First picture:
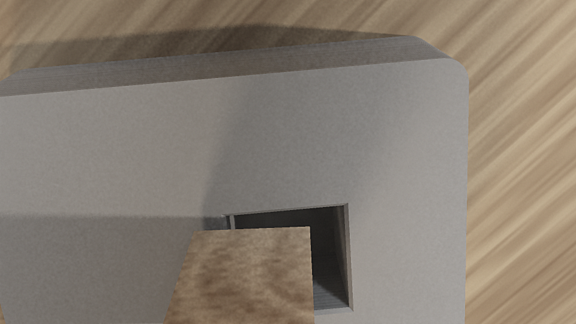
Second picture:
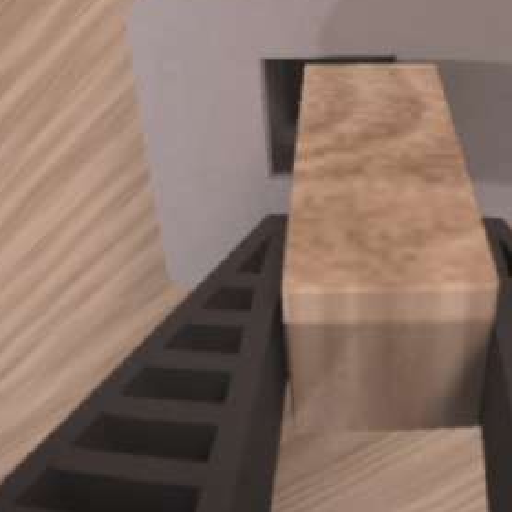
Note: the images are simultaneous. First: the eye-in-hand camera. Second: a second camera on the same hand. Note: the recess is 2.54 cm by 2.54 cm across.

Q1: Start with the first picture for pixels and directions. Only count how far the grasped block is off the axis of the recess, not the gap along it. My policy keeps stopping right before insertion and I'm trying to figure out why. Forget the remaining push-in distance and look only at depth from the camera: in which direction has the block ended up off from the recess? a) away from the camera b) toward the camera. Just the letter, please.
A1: a
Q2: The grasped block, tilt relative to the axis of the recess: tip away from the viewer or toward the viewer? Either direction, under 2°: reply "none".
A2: none
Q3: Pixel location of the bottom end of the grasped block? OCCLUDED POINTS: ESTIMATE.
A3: [255, 278]
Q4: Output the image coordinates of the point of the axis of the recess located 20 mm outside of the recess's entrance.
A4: [295, 315]
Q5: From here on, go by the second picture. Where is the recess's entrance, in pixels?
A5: [331, 119]
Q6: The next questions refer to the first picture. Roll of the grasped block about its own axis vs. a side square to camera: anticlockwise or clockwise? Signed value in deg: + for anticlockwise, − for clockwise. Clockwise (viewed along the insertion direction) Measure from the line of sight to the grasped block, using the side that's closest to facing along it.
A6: +9
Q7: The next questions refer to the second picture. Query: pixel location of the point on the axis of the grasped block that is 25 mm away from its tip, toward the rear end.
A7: [375, 188]
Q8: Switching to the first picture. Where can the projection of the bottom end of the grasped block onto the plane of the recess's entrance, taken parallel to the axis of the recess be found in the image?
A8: [255, 271]
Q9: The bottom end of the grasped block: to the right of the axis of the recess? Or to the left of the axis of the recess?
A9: left
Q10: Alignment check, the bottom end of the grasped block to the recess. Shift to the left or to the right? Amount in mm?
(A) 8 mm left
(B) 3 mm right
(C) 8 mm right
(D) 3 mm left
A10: C
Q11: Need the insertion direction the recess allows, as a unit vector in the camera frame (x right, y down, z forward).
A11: [-0.05, -0.33, 0.94]
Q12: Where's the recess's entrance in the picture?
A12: [289, 264]
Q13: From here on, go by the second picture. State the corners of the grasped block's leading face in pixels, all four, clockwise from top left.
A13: [307, 66], [432, 65], [427, 173], [311, 174]
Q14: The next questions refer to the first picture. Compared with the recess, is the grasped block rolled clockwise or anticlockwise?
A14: clockwise
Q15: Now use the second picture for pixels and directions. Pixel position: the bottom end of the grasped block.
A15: [369, 121]
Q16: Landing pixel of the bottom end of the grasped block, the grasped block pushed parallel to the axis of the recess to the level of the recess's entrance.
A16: [370, 115]
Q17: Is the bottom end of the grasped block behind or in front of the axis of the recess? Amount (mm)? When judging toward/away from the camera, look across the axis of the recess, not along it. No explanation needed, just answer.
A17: 2 mm in front
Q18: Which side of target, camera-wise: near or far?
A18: Near.
